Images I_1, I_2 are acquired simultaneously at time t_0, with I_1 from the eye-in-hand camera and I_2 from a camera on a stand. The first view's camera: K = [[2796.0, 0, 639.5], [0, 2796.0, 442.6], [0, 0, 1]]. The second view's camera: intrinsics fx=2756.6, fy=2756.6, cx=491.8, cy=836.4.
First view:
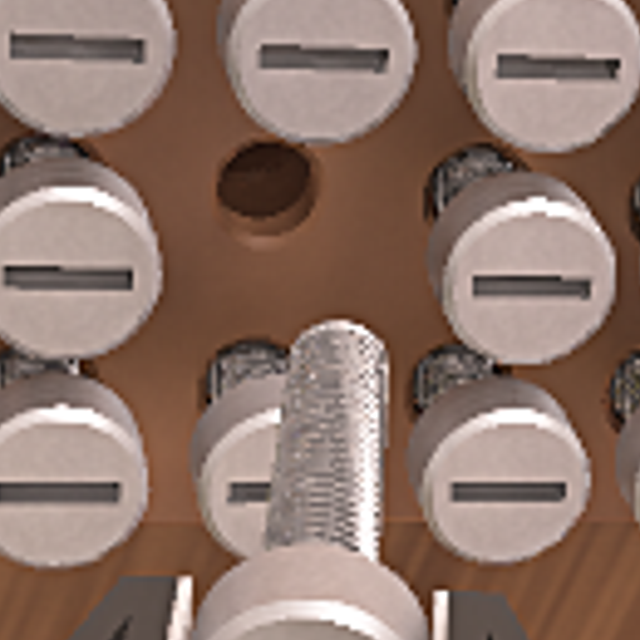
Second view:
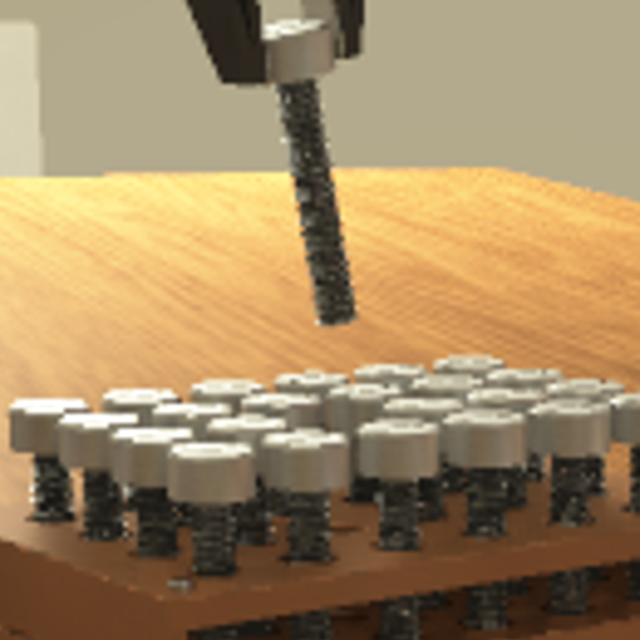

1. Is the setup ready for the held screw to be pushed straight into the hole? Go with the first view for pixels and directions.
No. Tilt the held screw's back end 10.9° right and 4.1° away from the camera, pivoting on its tip. Then guide it straight in.
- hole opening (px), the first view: (268, 193)
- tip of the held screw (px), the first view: (338, 365)
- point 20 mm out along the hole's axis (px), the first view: (303, 277)
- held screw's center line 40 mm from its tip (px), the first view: (314, 616)
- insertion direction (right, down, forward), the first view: [-0.26, -0.43, 0.87]
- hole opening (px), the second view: (340, 527)
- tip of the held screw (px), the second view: (337, 321)
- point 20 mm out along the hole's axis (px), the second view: (338, 419)
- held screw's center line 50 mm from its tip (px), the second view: (288, 41)
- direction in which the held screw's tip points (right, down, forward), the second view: [0.15, 0.89, 0.43]
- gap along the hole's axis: 38.0 mm
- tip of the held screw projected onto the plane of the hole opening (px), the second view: (340, 527)
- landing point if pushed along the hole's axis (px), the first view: (268, 194)
